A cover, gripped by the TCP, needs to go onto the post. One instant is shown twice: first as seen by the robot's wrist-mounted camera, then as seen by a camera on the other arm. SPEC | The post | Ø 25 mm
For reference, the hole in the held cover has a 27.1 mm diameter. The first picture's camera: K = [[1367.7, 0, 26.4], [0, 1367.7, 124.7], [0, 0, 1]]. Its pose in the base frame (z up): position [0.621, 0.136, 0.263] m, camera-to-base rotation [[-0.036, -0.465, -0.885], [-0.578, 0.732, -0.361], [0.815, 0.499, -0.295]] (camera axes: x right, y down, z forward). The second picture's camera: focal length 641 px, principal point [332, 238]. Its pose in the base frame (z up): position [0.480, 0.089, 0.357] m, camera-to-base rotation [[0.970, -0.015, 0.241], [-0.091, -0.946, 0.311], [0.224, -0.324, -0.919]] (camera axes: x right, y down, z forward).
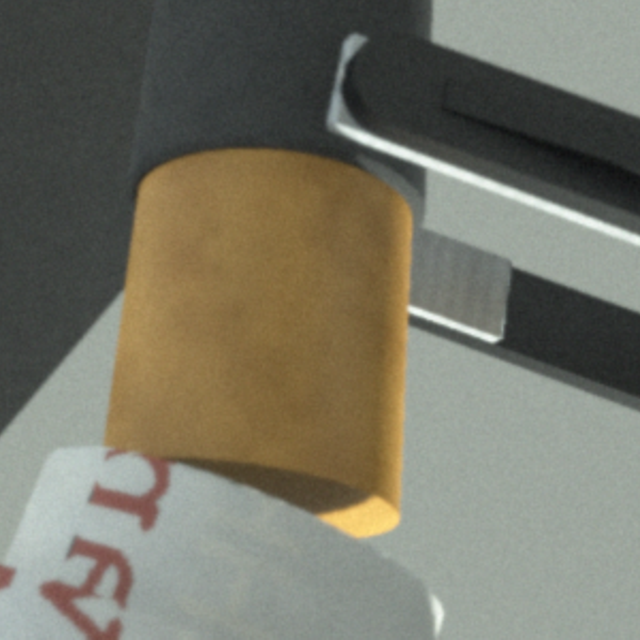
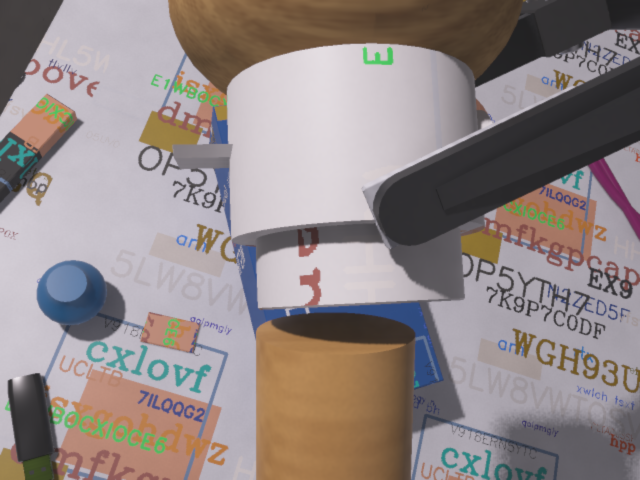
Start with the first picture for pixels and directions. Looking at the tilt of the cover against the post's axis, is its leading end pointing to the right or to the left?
Right
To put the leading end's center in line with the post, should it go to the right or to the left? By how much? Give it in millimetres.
0.4 mm right
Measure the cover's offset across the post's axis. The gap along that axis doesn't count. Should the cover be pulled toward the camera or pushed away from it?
pushed
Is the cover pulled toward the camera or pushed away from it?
pulled
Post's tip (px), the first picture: [245, 501]
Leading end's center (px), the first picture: [237, 536]
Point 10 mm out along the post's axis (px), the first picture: [233, 625]
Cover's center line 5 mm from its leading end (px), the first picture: [216, 596]
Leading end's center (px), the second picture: [360, 304]
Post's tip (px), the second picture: [335, 330]
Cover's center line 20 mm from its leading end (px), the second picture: [354, 181]
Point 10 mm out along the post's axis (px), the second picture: [336, 268]
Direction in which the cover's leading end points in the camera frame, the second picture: [0.05, 0.99, -0.10]
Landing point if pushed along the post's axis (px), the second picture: [360, 328]
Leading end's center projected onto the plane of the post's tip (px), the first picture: [241, 488]
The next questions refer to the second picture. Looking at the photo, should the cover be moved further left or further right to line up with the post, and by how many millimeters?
Further left, 3.9 mm
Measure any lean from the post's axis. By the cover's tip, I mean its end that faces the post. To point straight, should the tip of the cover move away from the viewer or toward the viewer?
away
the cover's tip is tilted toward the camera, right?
yes
